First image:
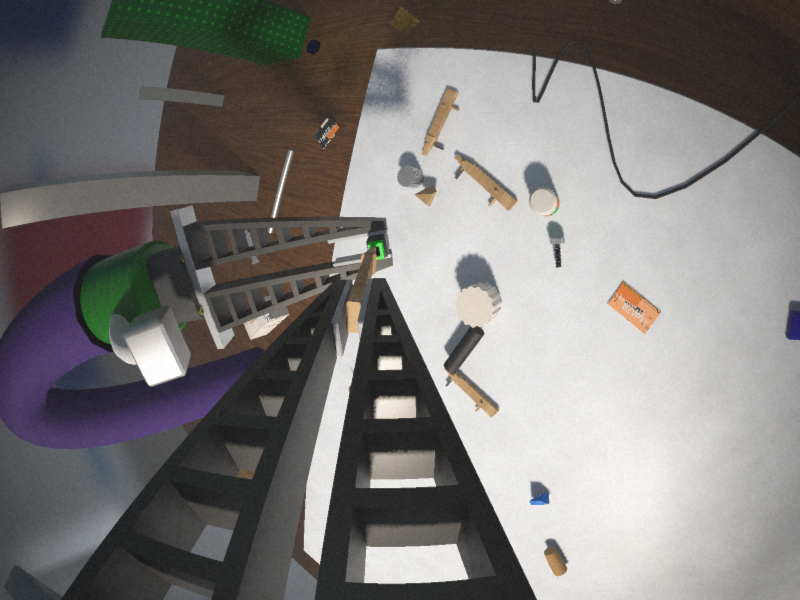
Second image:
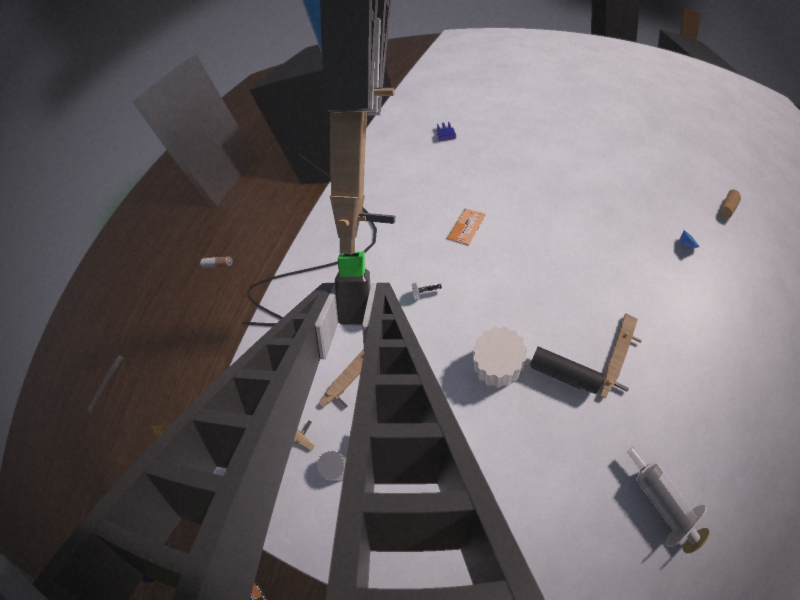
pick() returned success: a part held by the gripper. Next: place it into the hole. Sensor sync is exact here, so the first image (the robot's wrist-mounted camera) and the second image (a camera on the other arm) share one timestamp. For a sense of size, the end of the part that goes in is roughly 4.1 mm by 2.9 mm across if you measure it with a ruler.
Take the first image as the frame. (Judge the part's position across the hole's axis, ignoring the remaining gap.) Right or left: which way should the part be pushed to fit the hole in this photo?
It should be pushed to the right.
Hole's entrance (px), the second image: [351, 254]
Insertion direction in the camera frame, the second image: [0.00, 0.89, 0.45]
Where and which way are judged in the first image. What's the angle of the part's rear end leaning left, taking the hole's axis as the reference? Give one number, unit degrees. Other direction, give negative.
-1
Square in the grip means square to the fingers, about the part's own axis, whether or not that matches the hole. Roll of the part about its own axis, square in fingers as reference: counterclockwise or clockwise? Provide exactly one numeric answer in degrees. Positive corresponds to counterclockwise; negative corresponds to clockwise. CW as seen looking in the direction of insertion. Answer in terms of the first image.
-8
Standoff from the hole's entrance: 1.2 mm
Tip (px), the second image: [347, 252]
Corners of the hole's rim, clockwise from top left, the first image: [371, 247], [378, 246], [380, 256], [373, 257]
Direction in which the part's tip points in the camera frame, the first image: [0.02, -0.45, 0.89]
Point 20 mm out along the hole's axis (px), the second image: [348, 192]
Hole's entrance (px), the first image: [375, 251]
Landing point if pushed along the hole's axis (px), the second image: [347, 256]
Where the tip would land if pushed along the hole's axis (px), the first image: [372, 250]
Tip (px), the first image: [372, 251]
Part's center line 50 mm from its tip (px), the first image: [358, 297]
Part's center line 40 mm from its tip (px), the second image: [348, 122]
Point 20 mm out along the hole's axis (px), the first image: [371, 264]
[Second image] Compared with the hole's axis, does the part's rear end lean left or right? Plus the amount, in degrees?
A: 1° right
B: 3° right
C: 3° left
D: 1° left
B
